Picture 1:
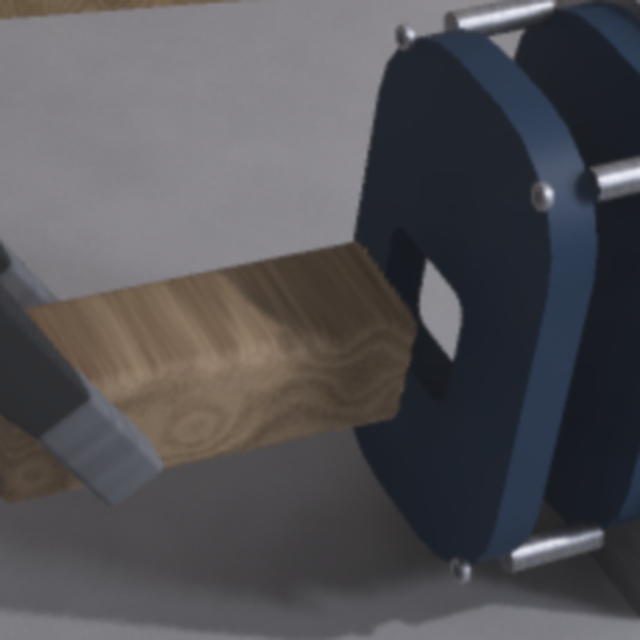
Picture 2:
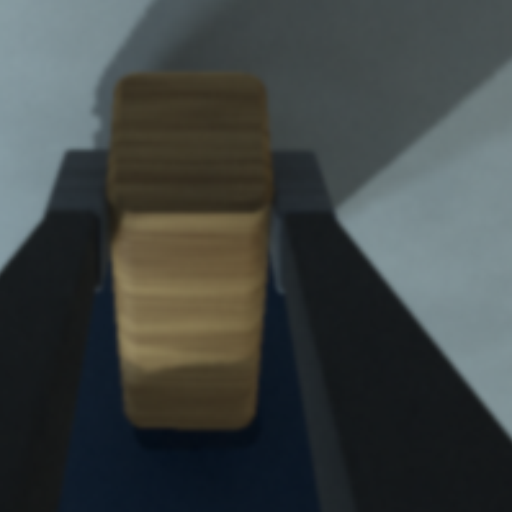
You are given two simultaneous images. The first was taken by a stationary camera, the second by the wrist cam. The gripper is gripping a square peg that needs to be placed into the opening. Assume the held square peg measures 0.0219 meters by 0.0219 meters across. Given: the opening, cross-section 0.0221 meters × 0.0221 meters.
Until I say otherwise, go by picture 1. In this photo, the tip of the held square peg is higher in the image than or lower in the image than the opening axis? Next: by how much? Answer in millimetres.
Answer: 0.6 mm lower
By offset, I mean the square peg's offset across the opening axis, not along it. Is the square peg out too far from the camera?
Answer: No
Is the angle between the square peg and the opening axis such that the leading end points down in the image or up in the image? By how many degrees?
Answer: 1 degree down
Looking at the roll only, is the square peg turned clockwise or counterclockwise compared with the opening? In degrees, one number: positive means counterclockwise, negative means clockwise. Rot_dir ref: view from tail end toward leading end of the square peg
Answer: -1
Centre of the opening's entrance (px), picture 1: (418, 315)
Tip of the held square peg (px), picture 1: (379, 328)
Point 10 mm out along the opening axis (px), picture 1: (362, 328)
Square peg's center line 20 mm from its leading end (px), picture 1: (263, 352)
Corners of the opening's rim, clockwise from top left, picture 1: (394, 218), (464, 304), (442, 412), (375, 324)
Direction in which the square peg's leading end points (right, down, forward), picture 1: [0.93, -0.18, 0.31]
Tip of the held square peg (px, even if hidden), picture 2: (189, 361)
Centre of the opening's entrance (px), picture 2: (196, 380)
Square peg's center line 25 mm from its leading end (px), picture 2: (189, 288)
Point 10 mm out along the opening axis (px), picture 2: (195, 353)
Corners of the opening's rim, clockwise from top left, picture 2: (135, 319), (253, 316), (262, 448), (132, 451)
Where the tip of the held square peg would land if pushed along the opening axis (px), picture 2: (190, 381)
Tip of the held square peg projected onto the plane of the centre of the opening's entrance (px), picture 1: (421, 318)
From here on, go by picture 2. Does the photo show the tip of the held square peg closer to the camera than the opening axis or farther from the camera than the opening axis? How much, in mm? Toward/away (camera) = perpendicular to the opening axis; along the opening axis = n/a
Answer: 0.1 mm closer
